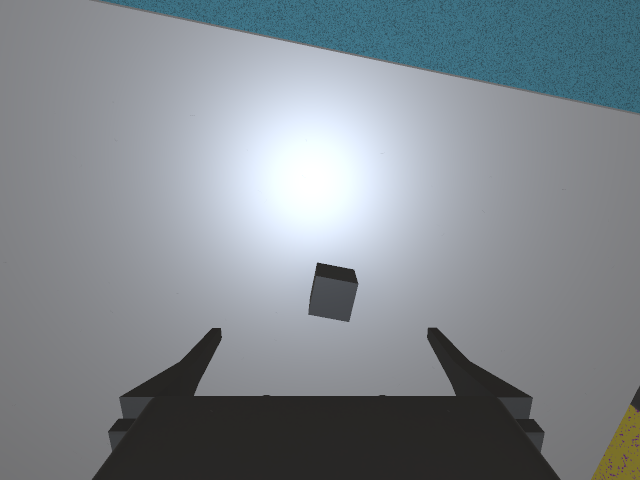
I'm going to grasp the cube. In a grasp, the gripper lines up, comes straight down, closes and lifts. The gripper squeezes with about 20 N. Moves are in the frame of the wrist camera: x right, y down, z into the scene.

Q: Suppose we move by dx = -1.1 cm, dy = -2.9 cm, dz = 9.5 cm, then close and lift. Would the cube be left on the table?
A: Yes

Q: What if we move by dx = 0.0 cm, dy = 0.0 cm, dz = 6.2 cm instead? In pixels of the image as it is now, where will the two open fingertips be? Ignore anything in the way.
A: (249, 306) and (396, 306)

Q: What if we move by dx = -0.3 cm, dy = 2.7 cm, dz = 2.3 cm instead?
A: (229, 367) and (409, 366)
